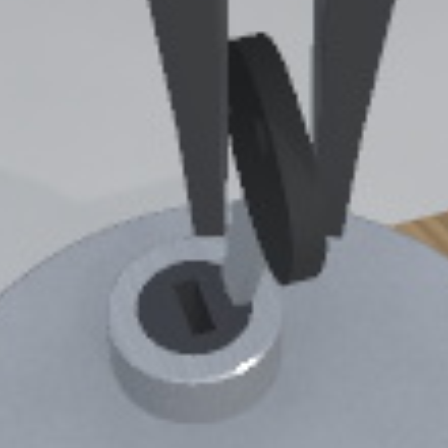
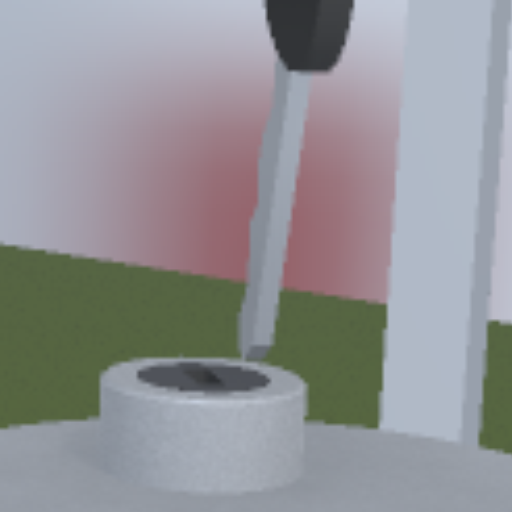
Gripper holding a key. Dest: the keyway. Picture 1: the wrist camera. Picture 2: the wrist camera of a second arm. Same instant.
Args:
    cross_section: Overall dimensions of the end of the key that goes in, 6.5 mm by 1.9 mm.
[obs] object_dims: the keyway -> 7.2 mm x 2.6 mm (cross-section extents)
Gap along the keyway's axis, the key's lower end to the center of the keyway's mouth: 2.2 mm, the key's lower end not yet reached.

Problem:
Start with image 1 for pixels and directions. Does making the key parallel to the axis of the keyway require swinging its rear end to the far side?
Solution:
yes
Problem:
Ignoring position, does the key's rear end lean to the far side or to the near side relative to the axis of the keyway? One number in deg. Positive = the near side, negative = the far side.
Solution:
21
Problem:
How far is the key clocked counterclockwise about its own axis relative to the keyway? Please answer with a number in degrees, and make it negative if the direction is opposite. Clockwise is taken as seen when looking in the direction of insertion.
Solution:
-2
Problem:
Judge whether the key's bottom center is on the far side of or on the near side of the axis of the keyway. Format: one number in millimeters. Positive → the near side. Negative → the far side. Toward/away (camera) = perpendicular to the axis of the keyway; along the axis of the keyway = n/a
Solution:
-1.5
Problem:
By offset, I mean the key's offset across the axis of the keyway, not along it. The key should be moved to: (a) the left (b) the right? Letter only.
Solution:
a
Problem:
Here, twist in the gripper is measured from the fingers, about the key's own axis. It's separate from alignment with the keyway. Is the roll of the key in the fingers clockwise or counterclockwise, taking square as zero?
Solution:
counterclockwise
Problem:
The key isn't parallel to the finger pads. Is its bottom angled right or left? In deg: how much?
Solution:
left, 5°
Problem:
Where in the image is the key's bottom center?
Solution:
[233, 282]
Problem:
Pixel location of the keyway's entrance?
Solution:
[194, 307]
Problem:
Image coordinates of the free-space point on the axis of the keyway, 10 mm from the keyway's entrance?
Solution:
[191, 251]
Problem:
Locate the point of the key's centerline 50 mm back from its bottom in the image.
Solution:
[282, 125]
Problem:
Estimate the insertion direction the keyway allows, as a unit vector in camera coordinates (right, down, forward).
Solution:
[-0.01, 0.46, 0.89]
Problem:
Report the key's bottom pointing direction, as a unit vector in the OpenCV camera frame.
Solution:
[-0.10, 0.11, 0.99]
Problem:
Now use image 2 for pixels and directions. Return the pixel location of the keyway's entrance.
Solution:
[203, 377]
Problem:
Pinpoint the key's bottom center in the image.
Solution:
[250, 353]
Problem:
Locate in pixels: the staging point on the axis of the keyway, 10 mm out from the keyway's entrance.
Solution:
[208, 271]
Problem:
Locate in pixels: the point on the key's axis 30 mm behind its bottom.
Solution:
[292, 63]
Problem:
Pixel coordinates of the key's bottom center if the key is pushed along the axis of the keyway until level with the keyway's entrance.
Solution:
[249, 376]
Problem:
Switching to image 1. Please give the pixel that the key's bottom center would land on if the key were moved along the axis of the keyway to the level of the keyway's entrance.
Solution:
[233, 294]
